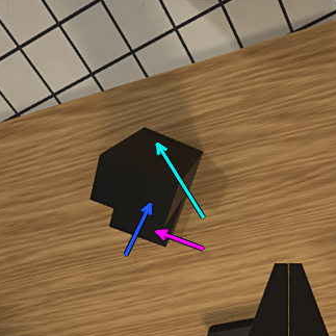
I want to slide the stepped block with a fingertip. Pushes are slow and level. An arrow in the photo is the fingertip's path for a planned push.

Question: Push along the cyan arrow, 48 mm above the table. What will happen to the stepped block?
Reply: It slides, and turns counterclockwise by about 25° (seen from above).

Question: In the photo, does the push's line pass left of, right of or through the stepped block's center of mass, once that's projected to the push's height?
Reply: Right of it

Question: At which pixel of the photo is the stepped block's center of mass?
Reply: [152, 185]

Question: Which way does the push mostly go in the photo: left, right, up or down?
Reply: up

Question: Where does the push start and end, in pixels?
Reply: From [202, 216] to [157, 144]
